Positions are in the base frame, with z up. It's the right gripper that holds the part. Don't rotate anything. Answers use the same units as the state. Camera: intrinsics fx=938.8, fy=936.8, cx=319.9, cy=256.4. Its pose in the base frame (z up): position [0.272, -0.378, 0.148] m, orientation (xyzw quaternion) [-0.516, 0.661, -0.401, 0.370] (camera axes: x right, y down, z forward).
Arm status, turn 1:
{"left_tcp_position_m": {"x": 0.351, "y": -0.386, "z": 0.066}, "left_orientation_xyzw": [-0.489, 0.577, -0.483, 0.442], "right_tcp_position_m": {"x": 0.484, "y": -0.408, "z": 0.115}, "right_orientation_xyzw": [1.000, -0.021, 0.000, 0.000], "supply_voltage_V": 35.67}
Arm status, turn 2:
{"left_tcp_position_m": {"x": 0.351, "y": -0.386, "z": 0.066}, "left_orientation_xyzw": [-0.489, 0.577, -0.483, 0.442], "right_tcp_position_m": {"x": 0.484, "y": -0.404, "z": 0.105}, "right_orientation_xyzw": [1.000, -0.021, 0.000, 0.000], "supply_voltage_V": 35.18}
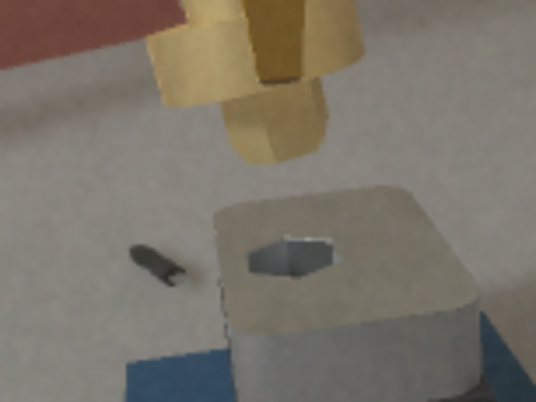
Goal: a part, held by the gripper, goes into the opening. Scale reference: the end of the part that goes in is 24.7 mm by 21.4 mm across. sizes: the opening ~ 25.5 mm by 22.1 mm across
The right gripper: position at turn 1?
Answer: {"x": 0.484, "y": -0.408, "z": 0.115}

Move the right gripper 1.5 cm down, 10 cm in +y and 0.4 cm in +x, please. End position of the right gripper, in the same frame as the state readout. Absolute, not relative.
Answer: {"x": 0.488, "y": -0.304, "z": 0.090}
